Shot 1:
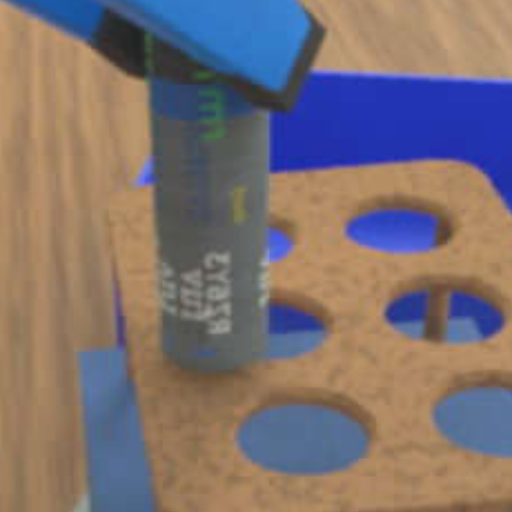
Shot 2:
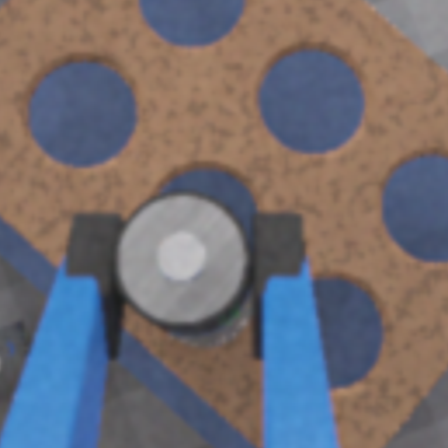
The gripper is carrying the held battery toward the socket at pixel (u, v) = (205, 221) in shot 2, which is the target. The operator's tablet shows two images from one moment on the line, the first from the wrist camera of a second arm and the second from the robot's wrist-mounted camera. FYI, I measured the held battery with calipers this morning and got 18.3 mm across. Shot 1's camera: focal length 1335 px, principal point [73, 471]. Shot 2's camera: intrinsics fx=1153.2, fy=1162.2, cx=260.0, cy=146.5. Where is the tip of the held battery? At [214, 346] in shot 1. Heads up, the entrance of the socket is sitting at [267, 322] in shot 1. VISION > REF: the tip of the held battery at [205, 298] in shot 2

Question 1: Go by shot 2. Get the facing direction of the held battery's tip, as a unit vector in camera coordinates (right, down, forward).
[0.00, 0.21, 0.98]
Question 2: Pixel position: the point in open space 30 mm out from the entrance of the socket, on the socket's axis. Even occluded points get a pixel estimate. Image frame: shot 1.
[272, 166]
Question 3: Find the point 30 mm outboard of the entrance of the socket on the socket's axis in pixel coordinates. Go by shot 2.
[208, 203]
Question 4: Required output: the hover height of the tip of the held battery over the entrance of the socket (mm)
2
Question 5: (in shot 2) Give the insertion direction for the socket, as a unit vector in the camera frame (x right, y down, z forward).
[-0.07, 0.17, 0.98]
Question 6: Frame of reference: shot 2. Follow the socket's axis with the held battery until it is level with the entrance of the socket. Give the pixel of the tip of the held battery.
[204, 298]
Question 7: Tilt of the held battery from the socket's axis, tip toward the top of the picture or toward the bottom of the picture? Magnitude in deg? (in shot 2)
2 degrees down
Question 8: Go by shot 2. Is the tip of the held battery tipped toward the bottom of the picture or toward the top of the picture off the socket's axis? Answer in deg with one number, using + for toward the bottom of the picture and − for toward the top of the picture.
+2
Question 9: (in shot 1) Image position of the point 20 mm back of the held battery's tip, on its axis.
[211, 238]
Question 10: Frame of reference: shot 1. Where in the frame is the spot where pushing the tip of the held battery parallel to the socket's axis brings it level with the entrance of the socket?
[214, 357]
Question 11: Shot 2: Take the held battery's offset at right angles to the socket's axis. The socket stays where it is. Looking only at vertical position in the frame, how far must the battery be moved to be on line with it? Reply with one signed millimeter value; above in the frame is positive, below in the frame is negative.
+14 mm
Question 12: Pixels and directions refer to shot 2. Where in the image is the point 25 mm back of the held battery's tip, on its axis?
[197, 286]
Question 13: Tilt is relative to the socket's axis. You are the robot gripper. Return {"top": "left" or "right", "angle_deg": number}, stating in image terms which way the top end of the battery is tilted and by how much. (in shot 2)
{"top": "left", "angle_deg": 4}
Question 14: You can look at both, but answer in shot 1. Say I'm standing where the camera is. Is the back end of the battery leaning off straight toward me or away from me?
Away
